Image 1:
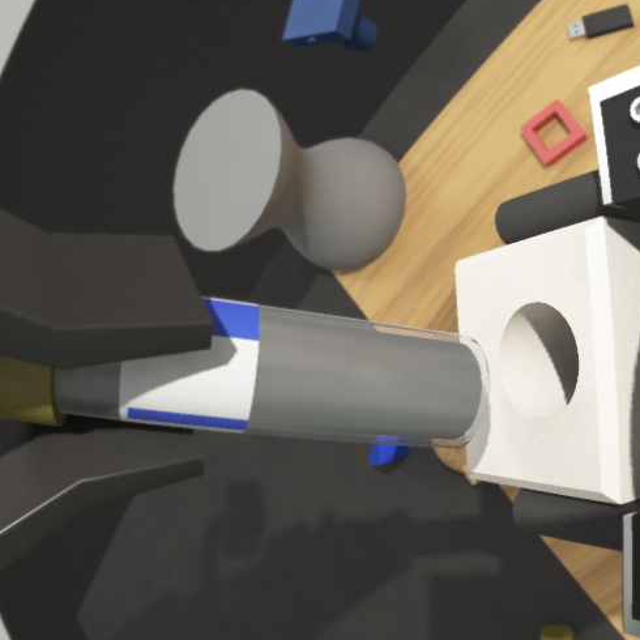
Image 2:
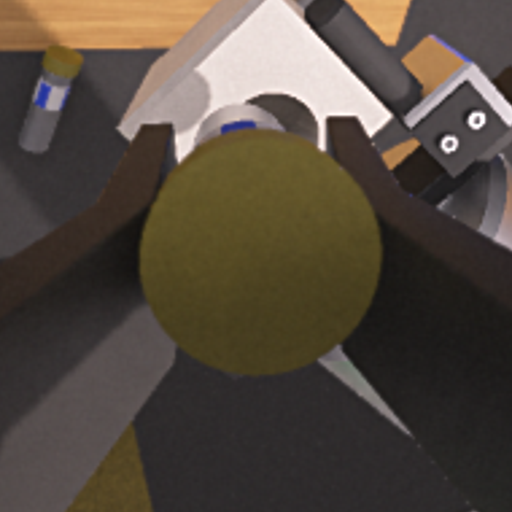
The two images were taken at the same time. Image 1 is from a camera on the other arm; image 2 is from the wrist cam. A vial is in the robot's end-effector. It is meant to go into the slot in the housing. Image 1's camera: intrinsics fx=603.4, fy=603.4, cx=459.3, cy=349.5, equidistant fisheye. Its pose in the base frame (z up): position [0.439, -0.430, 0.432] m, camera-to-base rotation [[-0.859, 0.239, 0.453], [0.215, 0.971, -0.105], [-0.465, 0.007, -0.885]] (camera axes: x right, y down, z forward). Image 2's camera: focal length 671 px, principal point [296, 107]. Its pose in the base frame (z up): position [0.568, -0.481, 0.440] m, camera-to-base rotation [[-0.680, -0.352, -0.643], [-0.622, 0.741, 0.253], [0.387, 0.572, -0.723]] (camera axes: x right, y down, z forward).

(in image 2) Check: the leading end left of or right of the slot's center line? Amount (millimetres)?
7.1 mm left
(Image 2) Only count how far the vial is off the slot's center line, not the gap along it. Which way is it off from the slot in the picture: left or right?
Left
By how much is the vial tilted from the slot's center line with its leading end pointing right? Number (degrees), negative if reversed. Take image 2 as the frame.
-2.4
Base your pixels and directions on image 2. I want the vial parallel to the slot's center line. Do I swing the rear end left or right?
Left
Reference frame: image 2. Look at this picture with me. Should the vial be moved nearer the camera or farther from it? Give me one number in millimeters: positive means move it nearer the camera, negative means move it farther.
-1.9 mm
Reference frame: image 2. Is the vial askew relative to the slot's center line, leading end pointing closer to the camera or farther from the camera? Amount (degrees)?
11.5 deg farther
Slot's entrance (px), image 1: [536, 362]
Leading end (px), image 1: [464, 392]
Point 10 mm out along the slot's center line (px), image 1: [489, 364]
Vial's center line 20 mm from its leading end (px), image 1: [350, 380]
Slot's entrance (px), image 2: [273, 137]
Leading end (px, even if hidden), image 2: [240, 149]
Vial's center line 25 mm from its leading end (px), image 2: [244, 171]
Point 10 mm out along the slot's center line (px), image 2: [275, 153]
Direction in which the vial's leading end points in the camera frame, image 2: [-0.11, -0.08, 0.99]
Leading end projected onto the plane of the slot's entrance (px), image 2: [240, 132]
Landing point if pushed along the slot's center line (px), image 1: [515, 387]
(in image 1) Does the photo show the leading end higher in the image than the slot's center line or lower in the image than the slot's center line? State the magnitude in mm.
4.2 mm lower
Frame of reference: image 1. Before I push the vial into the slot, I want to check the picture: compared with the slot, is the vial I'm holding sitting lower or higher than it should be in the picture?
lower
